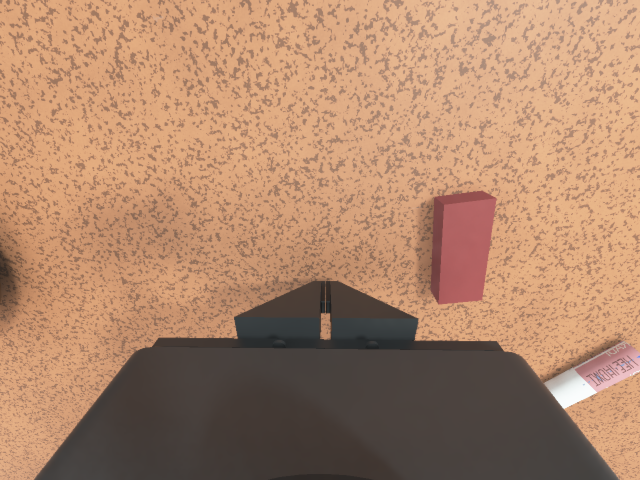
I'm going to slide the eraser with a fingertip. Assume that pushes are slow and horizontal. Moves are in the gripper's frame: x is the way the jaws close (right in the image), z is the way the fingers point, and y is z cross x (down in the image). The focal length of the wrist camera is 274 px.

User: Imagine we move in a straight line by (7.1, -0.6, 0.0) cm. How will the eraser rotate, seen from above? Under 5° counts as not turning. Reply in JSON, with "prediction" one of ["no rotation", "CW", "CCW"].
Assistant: {"prediction": "CCW"}

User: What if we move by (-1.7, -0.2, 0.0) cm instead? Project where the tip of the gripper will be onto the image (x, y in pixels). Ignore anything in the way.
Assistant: (294, 283)
